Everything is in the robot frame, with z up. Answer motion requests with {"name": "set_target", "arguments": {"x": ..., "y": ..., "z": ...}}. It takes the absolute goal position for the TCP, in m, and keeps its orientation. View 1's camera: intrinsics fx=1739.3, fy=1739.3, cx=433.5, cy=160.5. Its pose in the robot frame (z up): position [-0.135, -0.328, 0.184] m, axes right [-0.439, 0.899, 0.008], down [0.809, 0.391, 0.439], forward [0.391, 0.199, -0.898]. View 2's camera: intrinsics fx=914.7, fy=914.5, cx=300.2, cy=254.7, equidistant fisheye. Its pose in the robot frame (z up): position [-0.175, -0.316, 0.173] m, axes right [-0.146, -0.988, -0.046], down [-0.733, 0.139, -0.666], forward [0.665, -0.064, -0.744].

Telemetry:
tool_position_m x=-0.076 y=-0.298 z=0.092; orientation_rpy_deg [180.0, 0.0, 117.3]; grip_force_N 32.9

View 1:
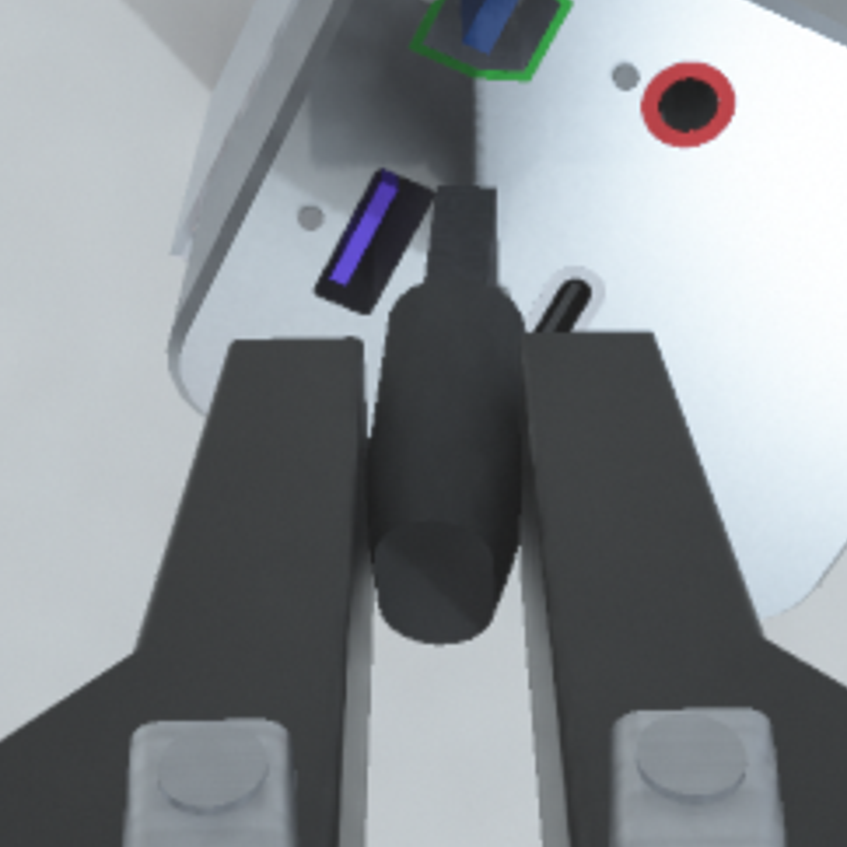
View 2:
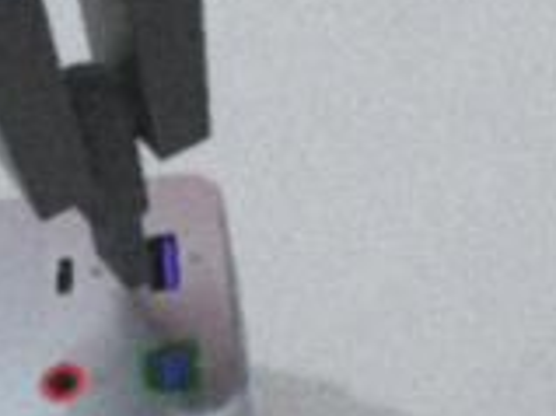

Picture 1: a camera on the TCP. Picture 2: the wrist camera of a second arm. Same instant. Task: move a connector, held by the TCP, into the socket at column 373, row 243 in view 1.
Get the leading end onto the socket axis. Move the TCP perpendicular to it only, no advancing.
{"name": "set_target", "arguments": {"x": -0.070, "y": -0.303, "z": 0.092}}

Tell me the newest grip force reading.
32.9 N

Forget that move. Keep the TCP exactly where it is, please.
{"name": "set_target", "arguments": {"x": -0.076, "y": -0.298, "z": 0.092}}
